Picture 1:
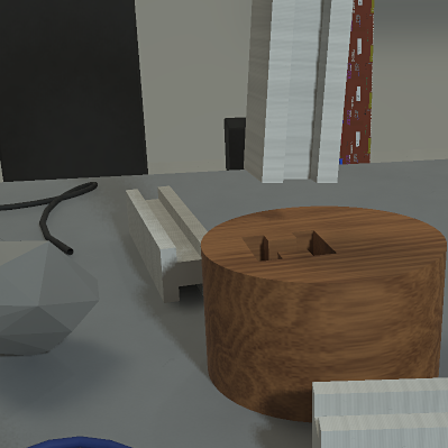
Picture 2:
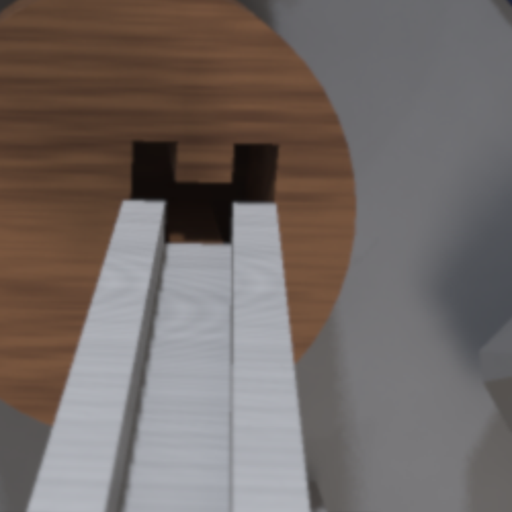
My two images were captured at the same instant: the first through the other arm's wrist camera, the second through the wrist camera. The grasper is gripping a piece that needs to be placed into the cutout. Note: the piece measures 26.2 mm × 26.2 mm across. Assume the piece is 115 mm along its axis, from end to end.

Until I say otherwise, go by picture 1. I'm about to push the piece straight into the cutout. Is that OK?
No. Swing the piece's tail end 4.7° to the left and 3.0° toward the viewer, pivoting on its tip. Shift the piece 0.8 mm to the left and 5.5 mm toward the viewer. Then push it straight in.
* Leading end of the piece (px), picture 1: (288, 175)
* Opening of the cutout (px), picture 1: (287, 245)
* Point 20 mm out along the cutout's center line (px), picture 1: (286, 189)
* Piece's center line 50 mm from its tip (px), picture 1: (299, 25)
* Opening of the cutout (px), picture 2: (201, 216)
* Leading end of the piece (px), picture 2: (196, 277)
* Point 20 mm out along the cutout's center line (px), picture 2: (209, 243)
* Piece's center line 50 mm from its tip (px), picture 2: (186, 384)
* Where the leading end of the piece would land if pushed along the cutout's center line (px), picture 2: (188, 243)
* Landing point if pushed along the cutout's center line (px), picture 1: (289, 240)
